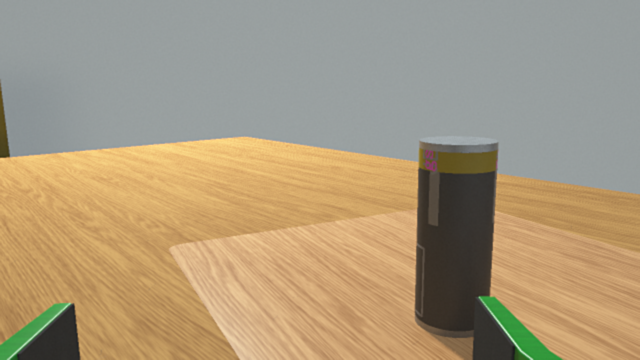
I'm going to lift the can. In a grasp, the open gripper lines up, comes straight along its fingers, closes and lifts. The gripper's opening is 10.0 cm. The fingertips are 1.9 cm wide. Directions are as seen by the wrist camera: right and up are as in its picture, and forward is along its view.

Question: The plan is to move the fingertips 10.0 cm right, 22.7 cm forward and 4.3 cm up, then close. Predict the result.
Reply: It's held firmly, and lifts cleanly.

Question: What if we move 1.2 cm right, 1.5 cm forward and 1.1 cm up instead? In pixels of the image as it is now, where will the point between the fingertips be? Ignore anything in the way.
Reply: [323, 281]

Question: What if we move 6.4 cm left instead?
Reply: [25, 335]
